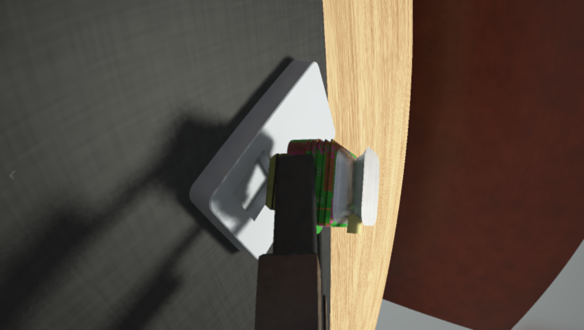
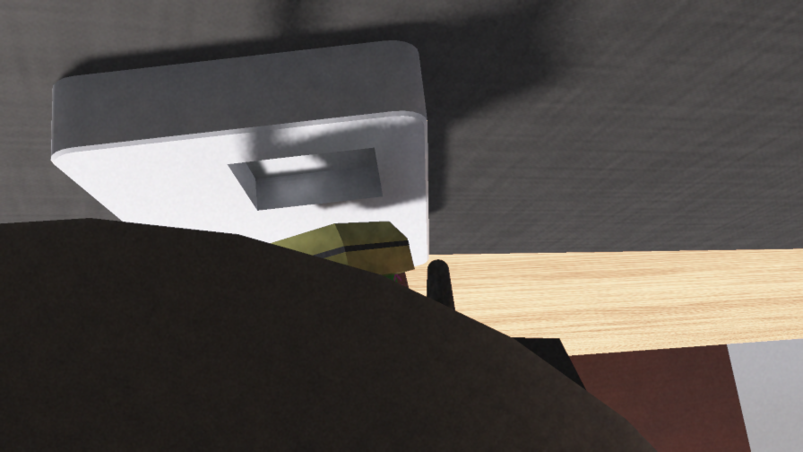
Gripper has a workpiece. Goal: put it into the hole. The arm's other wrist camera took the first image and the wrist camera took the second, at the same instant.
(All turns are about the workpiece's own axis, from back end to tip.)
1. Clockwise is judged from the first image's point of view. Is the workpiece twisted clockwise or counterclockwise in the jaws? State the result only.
Counterclockwise
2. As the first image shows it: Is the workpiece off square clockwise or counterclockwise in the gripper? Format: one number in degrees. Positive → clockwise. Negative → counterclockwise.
-27
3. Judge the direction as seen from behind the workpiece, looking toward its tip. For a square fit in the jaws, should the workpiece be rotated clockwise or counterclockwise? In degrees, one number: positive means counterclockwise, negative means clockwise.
-27
